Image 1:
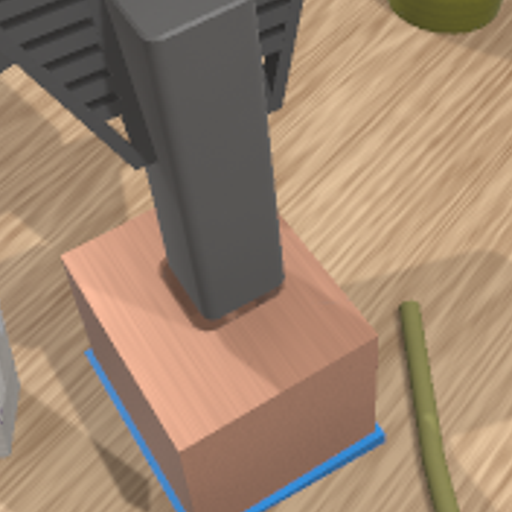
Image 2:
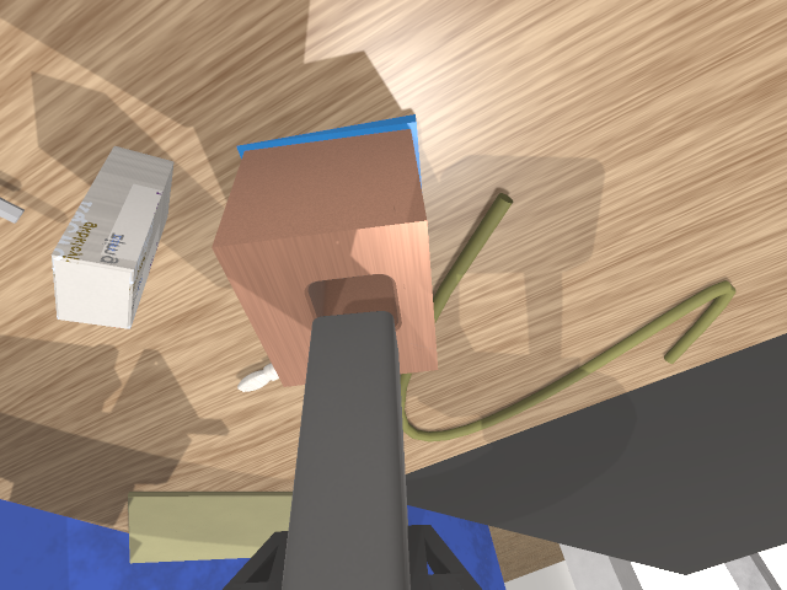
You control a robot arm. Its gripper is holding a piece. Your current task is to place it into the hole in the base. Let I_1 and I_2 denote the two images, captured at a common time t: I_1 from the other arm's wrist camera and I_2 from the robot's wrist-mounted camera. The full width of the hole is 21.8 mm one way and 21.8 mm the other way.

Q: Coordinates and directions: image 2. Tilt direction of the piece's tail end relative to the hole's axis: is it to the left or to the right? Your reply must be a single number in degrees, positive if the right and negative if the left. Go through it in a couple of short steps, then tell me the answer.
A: Leading end at [357, 338]
50 mm back along its center line: [352, 547]
If it were straight, that would be at [357, 547]
The difference has a component of 5.6 px to the left
At about 5.4 px/mm, that's 5.6 / 5.4 = 1.0 mm
Its tail end leans asin(1.0 / 50) = 1° that way, so its leading end points to the right
Answer: -1

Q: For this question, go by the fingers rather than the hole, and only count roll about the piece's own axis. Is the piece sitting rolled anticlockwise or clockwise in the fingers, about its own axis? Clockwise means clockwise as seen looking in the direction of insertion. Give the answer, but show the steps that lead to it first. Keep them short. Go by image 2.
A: Across its leading end, its midline runs from [321, 341] to [394, 334]
Square in the fingers, that would run from [320, 339] to [394, 336]
So it's rolled about 4° anticlockwise
Answer: Anticlockwise

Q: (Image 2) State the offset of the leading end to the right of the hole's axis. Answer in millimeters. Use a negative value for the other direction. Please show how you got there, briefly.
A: Leading end at [357, 338], hole at [355, 309]
Gap along the axis ≈ 6.8 mm
Pushed straight in, it lands at [357, 318]
Its miss has a component of 2.2 px to the right
Scale that way ≈ 3.73 px/mm
Offset = 2.2 / 3.73 = 0.6 mm
Answer: 0.6

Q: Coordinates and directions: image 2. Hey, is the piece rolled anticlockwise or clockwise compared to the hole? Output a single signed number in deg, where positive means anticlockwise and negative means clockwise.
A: -1

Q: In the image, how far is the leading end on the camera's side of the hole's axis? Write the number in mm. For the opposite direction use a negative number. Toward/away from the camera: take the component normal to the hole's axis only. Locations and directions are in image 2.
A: -3.8
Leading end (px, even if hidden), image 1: [226, 270]
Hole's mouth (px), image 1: [220, 276]
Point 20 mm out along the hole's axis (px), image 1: [212, 222]
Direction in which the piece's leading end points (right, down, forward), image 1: [0.10, 0.65, 0.75]
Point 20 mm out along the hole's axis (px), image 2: [355, 371]
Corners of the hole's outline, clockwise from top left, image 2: [304, 285], [391, 274], [400, 330], [323, 339]
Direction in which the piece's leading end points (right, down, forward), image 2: [-0.04, -0.72, 0.70]
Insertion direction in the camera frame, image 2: [-0.06, -0.72, 0.70]
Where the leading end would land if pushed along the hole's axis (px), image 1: [228, 288]

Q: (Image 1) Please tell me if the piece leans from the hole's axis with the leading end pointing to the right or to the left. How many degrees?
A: Right, 1 degree
